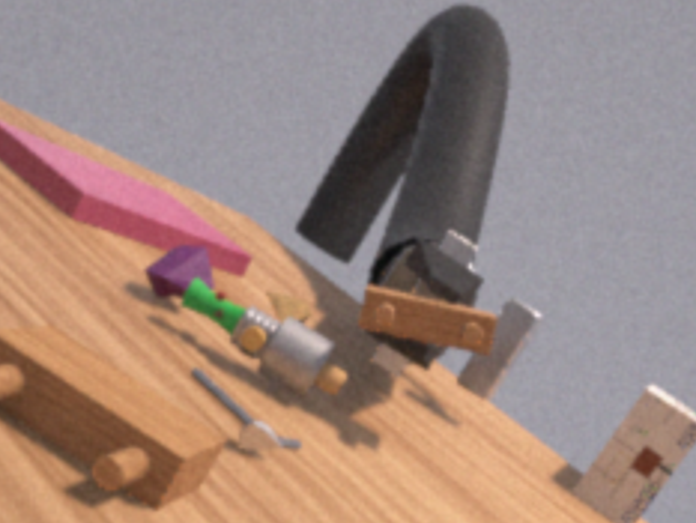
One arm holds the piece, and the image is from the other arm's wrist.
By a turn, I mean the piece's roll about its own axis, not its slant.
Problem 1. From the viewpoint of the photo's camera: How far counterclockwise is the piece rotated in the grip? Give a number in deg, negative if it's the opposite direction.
+19

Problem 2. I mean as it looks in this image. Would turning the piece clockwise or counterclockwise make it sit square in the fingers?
Clockwise

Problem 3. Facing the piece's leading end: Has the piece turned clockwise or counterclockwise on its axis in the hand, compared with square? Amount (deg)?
19° counterclockwise
